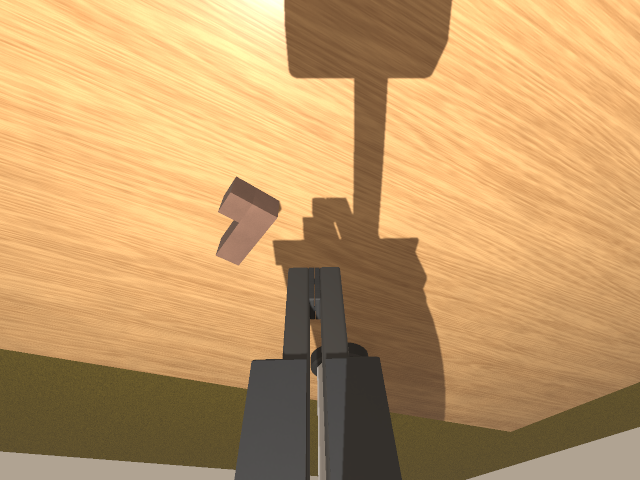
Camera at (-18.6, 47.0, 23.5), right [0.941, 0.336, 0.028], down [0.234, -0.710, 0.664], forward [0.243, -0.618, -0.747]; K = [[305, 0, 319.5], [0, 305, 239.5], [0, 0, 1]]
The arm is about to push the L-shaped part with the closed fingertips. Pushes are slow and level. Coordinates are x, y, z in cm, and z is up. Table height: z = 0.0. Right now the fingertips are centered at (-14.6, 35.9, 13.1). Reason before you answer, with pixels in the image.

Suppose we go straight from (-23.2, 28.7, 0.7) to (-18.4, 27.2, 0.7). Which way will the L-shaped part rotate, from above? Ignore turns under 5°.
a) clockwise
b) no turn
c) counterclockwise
Center of mass: (245, 222)
Path: (195, 204) to (246, 229)
Looking along the push, its line passes 1.1 cm right of the center of mass.
Pushing on the right turns it counterclockwise.
Answer: c
